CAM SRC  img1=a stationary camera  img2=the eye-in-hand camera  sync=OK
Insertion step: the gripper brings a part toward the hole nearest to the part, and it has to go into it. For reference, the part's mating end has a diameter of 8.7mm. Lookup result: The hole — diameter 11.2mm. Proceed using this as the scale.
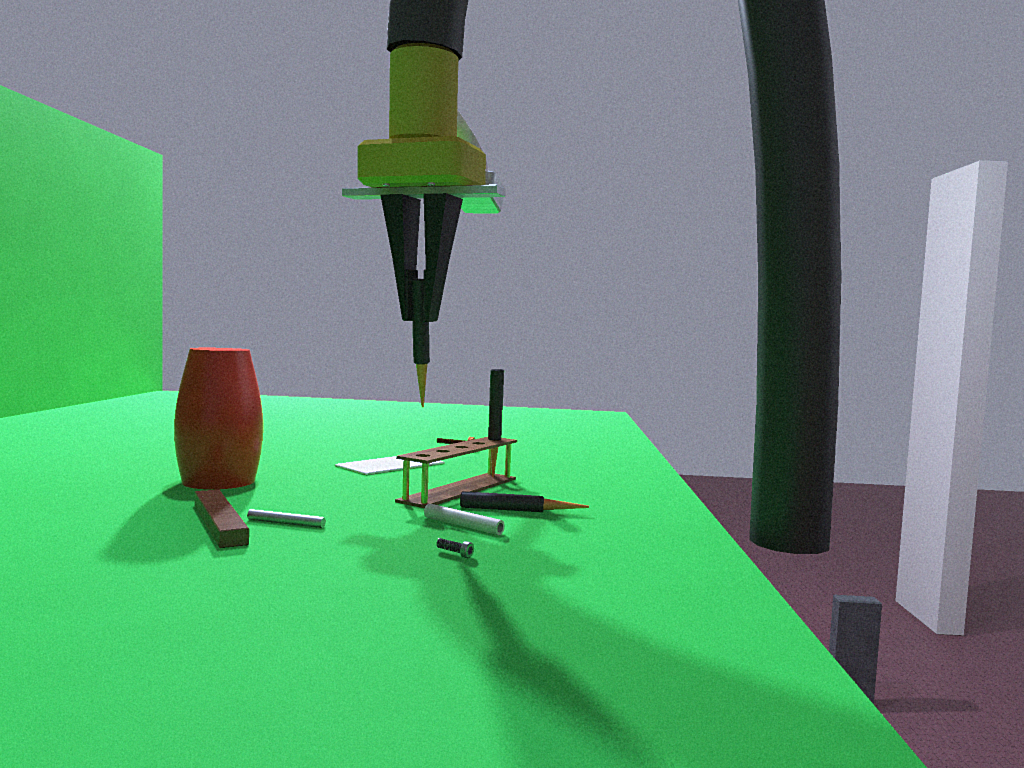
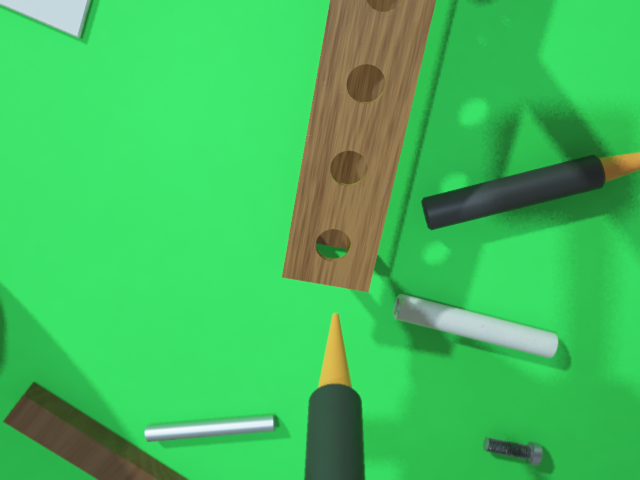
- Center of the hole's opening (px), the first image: (423, 455)
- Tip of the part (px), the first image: (422, 407)
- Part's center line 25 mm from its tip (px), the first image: (421, 374)
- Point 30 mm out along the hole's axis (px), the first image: (424, 415)
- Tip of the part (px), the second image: (335, 315)
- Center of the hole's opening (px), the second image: (333, 245)
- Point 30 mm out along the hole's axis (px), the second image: (332, 288)
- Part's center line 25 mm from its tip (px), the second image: (335, 377)
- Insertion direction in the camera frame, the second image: [0.02, -0.38, 0.92]
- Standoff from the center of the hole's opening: 36.9 mm
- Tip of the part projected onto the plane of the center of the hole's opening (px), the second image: (335, 259)
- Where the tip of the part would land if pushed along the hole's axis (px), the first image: (421, 456)
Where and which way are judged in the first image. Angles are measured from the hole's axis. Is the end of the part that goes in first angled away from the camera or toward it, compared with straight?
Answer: away
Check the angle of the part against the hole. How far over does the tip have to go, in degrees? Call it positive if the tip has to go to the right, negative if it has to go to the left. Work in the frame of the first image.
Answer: -3.0°
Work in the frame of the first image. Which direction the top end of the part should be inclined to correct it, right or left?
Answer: It should be inclined to the right.
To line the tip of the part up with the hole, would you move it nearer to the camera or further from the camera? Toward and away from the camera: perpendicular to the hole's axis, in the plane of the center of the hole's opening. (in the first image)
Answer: Further
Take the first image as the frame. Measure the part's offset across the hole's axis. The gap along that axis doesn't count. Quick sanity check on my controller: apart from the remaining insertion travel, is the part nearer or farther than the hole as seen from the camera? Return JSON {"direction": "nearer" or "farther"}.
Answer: {"direction": "nearer"}
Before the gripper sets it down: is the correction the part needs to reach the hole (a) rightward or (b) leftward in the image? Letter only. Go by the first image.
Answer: a
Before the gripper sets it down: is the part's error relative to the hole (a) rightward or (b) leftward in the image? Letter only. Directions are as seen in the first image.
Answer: b
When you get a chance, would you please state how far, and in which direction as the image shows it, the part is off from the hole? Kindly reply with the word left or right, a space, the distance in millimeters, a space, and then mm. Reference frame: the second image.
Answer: right 0.8 mm
